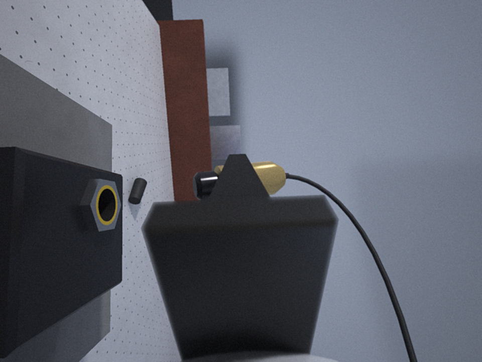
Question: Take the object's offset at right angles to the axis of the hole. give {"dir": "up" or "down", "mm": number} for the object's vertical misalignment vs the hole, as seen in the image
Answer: {"dir": "up", "mm": 8}

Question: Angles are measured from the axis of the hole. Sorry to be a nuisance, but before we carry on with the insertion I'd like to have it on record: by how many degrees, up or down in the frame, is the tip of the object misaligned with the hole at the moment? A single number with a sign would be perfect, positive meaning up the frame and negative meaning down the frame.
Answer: -5.1°

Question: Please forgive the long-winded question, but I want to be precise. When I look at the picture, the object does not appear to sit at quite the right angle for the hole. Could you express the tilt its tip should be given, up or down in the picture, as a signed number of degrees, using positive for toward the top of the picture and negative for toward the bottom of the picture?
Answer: +5.1°

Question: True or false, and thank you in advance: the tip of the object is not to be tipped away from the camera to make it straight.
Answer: False

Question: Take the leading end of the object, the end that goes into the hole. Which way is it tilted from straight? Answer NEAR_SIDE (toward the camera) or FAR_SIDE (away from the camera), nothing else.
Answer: NEAR_SIDE

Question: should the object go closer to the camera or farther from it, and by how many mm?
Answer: closer to the camera, 11 mm

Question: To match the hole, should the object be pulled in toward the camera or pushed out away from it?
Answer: Pulled in
